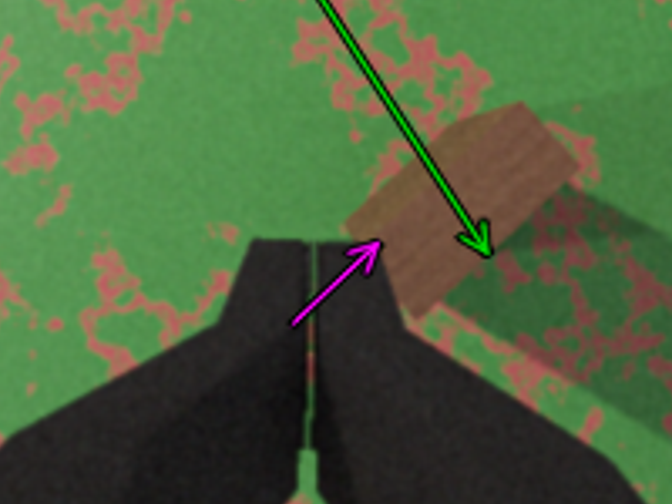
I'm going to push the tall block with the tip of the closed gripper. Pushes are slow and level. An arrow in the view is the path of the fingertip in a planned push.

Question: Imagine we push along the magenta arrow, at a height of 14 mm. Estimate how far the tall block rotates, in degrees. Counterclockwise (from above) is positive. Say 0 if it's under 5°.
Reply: 0
